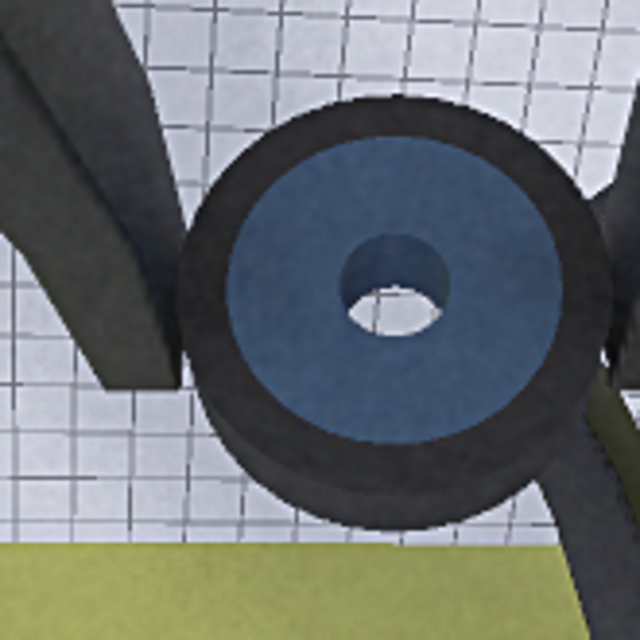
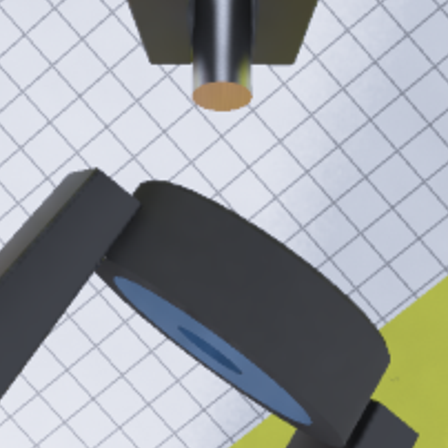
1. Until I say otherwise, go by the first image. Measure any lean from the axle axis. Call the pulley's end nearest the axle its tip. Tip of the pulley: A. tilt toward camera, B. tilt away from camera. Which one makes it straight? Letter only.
A
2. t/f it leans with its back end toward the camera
true
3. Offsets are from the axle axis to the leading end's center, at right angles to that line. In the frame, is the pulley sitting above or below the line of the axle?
Below
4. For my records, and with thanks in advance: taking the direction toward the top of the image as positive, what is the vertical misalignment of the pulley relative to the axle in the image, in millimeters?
-5.0 mm
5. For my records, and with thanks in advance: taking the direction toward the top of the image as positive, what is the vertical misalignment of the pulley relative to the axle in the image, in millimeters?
-5.0 mm
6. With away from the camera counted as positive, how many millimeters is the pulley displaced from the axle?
3.0 mm
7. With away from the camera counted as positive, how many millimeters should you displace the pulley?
-3.0 mm
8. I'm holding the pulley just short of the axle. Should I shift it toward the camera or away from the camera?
I should shift it toward the camera.
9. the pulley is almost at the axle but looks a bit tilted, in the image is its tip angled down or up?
its tip is angled down.
